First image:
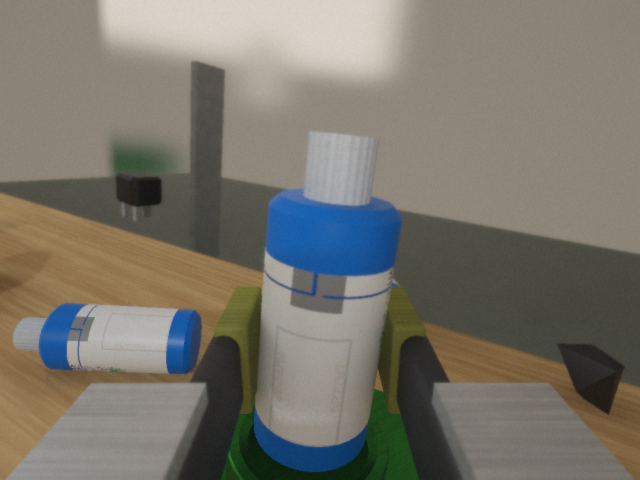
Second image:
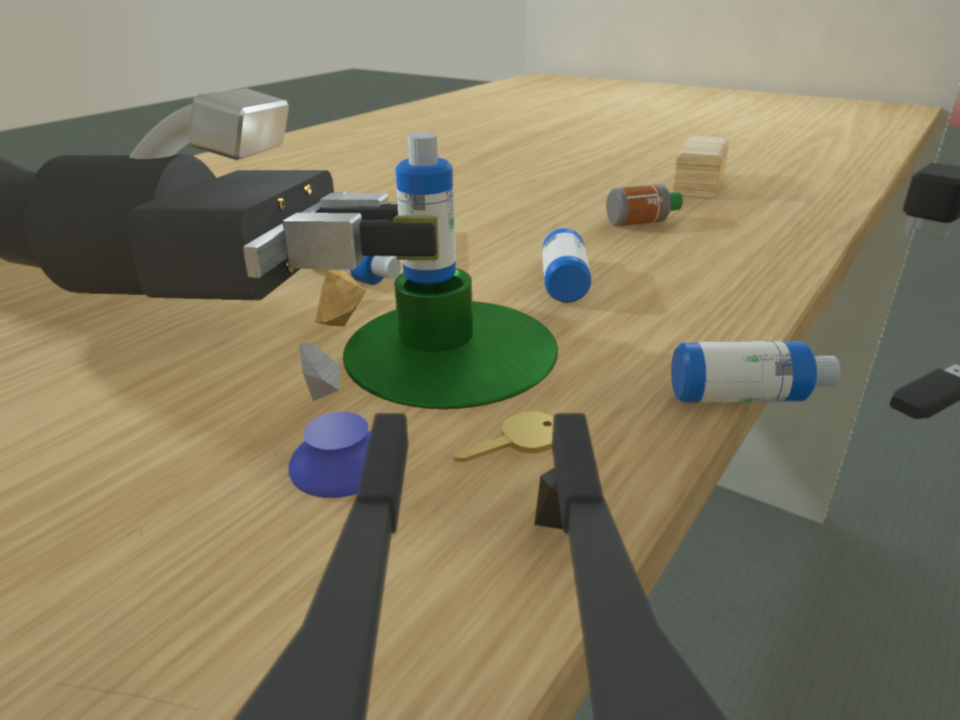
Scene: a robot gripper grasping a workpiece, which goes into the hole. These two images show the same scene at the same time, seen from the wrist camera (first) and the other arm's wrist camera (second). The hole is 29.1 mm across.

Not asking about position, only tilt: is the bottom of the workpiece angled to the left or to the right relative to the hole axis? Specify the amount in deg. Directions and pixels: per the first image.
0.0°
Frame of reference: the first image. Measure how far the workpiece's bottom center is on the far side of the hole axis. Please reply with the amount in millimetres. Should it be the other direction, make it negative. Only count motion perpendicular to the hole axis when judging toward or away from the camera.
-1.5
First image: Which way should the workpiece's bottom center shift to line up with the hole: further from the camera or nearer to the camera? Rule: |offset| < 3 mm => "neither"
neither
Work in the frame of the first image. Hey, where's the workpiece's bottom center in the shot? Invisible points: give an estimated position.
[309, 430]
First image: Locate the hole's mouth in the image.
[309, 433]
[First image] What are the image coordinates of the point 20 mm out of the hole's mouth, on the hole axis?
[317, 361]
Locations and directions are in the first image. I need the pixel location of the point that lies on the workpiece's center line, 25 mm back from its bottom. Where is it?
[320, 335]
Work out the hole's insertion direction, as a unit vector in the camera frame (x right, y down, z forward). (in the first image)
[-0.10, 0.96, 0.27]
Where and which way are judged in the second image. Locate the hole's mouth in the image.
[433, 280]
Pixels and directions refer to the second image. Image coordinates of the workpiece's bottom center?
[429, 275]
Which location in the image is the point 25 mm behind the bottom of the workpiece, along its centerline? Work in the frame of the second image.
[427, 226]
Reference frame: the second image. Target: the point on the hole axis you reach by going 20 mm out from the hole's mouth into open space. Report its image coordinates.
[431, 241]
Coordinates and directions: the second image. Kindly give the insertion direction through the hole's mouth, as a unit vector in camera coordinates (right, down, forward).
[0.01, 0.86, 0.50]
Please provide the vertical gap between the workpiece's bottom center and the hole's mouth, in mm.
2.4
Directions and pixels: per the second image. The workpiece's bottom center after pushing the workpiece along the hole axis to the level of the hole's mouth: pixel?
[430, 279]
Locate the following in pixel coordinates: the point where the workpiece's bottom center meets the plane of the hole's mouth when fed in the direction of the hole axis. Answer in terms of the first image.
[308, 438]
